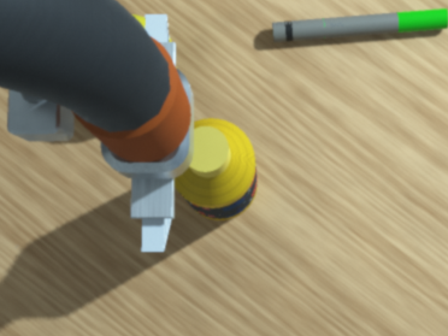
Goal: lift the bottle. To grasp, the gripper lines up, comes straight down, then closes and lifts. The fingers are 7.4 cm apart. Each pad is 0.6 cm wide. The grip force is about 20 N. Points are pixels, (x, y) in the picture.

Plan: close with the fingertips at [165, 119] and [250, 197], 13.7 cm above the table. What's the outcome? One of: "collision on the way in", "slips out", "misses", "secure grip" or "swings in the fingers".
secure grip
